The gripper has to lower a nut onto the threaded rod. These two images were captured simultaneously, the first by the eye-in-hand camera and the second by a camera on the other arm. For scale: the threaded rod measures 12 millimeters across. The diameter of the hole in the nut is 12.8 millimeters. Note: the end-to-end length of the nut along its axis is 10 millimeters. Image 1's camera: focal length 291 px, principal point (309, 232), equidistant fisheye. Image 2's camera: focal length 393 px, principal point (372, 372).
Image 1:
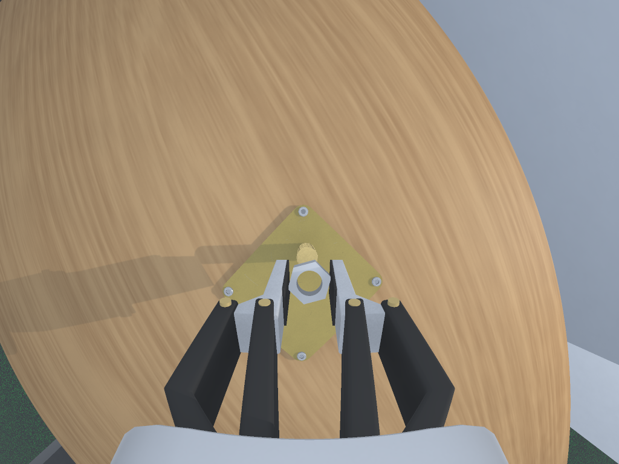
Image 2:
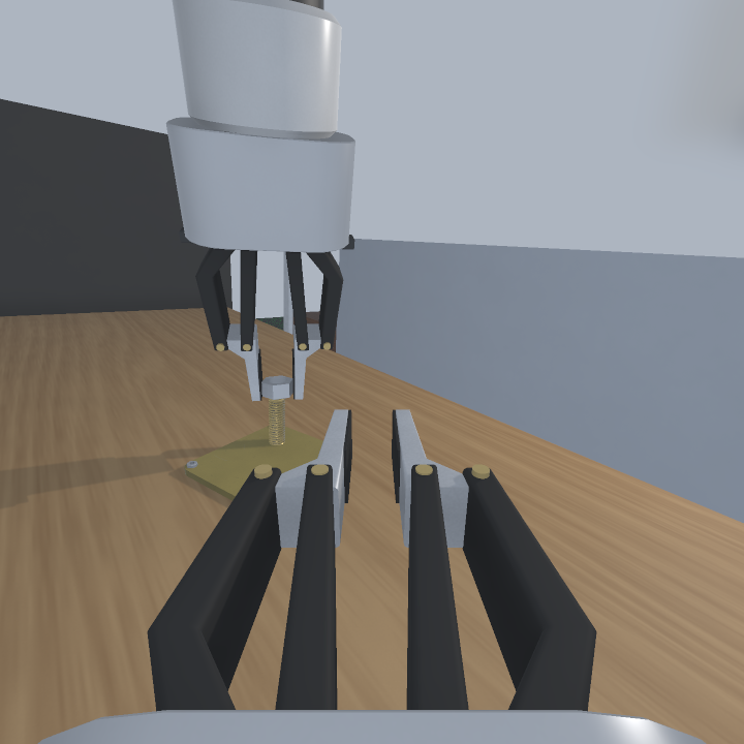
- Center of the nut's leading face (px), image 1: (309, 279)
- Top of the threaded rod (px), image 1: (307, 257)
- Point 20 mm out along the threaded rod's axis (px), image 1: (308, 262)
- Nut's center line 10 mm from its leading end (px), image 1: (309, 283)
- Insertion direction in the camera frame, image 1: [-0.02, -0.03, 1.00]
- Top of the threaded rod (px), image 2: (276, 397)
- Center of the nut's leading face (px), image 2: (277, 394)
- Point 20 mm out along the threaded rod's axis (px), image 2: (276, 371)
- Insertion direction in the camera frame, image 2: [-0.07, 0.95, 0.30]
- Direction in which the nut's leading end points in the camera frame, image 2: [-0.04, 0.95, 0.30]
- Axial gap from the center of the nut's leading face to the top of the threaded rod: 6.7 mm
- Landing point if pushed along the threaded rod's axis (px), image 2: (277, 403)
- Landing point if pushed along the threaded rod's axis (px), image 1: (309, 277)
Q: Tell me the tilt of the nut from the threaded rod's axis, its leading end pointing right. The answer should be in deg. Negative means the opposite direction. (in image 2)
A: 1
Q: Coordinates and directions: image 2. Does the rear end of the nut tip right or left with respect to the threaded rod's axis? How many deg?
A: 1° left
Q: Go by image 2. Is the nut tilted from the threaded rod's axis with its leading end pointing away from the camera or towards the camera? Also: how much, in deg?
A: 1° towards
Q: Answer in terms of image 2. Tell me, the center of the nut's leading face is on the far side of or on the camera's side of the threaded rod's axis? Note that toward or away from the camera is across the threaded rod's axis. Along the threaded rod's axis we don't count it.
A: Camera's side
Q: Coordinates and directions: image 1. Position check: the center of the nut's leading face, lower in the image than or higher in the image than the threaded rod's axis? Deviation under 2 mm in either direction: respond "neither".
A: Lower
